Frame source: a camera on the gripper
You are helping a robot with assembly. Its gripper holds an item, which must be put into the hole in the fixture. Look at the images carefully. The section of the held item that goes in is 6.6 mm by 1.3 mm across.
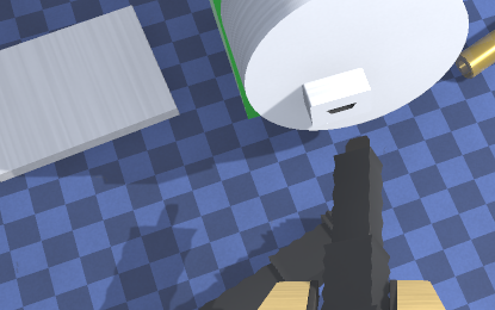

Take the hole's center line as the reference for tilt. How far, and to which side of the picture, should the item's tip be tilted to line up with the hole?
17° to the left
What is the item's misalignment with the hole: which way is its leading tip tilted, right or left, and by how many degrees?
Right, 17 degrees
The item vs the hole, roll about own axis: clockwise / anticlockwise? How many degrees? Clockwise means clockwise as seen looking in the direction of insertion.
21 degrees anticlockwise
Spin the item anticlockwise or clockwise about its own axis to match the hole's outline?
Clockwise
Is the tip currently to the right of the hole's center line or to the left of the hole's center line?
Right
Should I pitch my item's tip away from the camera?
No.
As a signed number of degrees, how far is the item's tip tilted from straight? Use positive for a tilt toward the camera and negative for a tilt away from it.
-12°
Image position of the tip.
x=358, y=138
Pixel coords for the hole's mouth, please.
x=341, y=108
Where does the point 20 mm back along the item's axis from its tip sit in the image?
x=357, y=205
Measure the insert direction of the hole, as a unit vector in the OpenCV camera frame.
[-0.34, -0.88, 0.33]
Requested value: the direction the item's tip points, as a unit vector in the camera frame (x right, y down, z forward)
[-0.02, -0.86, 0.51]
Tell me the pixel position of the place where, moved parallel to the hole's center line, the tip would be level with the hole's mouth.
x=346, y=107
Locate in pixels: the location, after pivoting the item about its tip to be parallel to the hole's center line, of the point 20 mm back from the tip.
x=385, y=207
